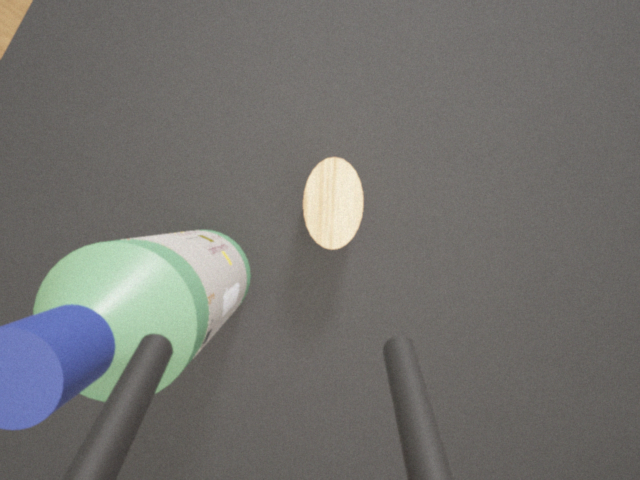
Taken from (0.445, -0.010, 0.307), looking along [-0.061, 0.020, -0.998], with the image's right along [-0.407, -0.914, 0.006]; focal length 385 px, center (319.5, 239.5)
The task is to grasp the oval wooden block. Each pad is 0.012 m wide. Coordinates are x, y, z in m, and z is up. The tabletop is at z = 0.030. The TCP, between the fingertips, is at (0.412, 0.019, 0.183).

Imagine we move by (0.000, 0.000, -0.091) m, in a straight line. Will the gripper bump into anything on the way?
Yes

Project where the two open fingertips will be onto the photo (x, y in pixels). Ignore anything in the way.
(234, 289) and (355, 290)
